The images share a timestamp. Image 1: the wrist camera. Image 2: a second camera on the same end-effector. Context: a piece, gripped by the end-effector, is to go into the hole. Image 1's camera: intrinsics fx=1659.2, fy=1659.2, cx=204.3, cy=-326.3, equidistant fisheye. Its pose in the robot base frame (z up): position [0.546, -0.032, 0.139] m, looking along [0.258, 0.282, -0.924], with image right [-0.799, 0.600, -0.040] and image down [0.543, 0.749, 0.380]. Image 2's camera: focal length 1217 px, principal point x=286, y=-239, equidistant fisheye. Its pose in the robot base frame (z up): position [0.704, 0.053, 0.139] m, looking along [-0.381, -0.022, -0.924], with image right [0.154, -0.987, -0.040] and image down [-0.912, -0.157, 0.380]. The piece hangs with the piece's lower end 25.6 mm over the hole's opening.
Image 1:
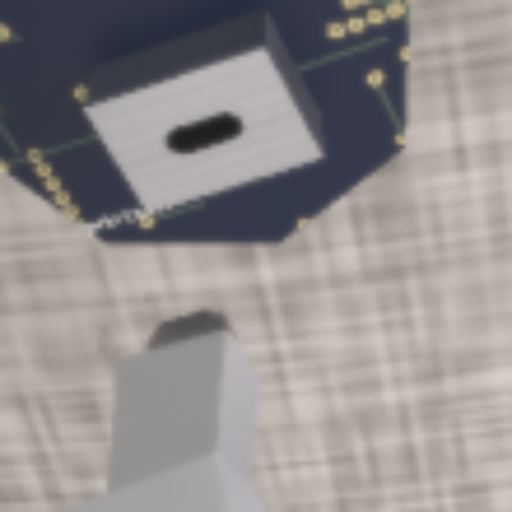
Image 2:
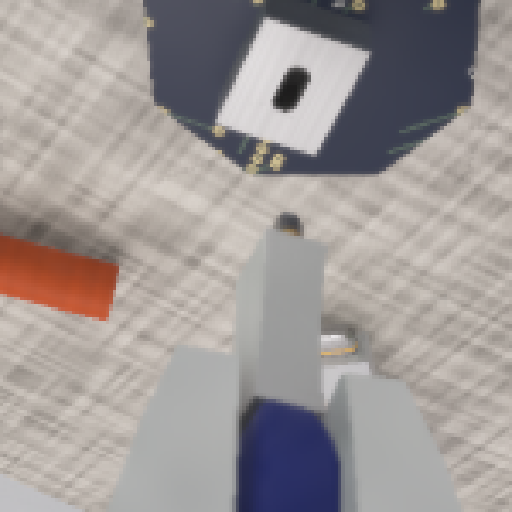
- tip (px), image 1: x=191, y=324
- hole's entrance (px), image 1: x=204, y=133
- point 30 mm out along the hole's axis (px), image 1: x=188, y=363
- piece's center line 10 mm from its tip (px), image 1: x=185, y=413
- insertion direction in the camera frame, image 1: [0.04, -0.38, 0.92]
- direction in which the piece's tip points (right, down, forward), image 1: [0.04, -0.38, 0.93]
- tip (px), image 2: x=282, y=229
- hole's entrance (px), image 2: x=291, y=89
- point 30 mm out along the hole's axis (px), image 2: x=280, y=257
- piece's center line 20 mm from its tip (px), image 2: x=274, y=368
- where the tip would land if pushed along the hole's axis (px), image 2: x=291, y=89
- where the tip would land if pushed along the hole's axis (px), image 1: x=204, y=133

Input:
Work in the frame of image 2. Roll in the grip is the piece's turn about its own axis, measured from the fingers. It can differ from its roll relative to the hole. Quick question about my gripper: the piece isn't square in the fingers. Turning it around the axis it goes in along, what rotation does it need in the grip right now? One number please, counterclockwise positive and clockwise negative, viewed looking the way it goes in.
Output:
8.8°

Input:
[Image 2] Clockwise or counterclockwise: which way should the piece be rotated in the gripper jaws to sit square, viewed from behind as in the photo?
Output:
Counterclockwise

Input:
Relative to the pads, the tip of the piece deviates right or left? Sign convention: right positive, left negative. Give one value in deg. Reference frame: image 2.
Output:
-0.3
